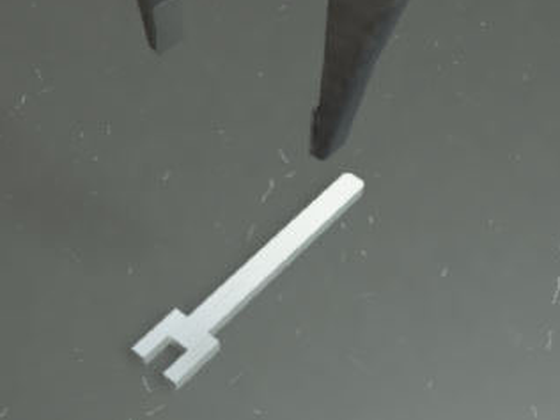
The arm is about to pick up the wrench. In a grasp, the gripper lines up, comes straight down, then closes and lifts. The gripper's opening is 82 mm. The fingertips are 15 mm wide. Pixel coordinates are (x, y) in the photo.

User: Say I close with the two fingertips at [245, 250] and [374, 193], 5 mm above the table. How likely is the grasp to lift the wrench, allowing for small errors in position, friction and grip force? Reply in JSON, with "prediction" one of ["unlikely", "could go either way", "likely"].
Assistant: {"prediction": "could go either way"}
